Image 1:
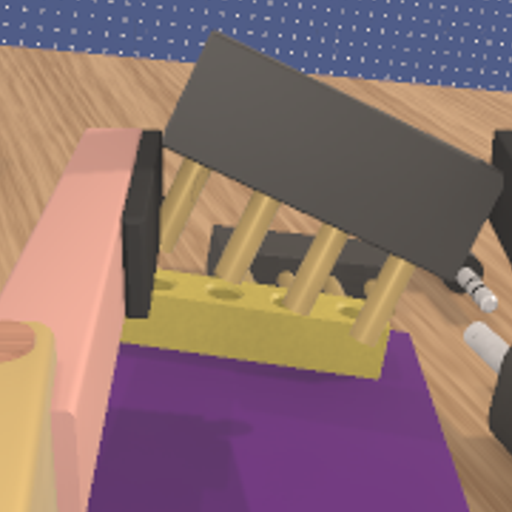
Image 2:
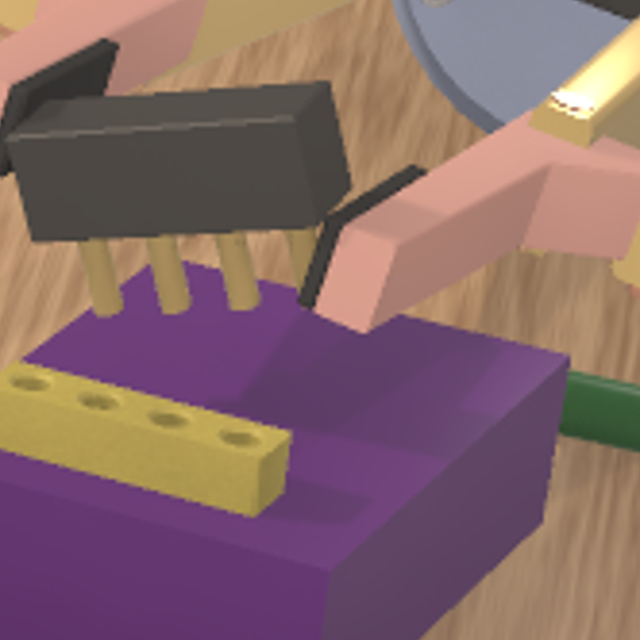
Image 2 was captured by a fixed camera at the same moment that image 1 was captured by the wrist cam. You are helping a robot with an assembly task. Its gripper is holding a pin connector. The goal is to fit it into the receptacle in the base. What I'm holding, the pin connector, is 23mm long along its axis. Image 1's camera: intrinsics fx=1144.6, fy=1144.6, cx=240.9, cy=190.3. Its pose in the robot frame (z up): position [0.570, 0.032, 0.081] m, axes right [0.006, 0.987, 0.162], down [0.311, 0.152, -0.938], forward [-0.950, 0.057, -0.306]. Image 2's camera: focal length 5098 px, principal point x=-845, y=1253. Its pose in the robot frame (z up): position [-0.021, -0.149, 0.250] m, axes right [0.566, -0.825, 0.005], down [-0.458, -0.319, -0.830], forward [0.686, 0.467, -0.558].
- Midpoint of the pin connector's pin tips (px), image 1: x=261, y=293
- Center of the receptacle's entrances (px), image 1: x=256, y=296
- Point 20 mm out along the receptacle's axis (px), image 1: x=285, y=137
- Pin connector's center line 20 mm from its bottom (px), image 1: x=346, y=123
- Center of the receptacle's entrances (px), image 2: x=136, y=408
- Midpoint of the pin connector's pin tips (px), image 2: x=211, y=305
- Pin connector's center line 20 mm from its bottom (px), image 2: x=170, y=132
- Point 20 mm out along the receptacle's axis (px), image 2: x=158, y=229
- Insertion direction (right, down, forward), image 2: [0.00, 0.83, 0.56]
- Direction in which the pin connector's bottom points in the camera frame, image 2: [0.31, 0.81, 0.49]
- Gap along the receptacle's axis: 6.6 mm
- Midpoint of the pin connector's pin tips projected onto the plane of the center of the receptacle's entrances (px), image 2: x=203, y=363
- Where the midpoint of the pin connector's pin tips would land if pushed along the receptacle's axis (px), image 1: x=251, y=349
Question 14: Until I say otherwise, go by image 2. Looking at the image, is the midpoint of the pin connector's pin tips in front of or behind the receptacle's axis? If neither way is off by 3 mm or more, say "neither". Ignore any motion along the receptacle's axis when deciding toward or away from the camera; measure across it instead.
Behind
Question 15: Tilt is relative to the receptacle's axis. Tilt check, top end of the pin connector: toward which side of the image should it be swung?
Right
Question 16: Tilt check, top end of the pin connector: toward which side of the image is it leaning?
Left
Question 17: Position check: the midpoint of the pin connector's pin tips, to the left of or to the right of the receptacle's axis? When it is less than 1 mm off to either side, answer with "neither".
Right
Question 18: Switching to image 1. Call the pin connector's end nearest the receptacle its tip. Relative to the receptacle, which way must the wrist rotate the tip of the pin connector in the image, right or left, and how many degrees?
Right, 16 degrees
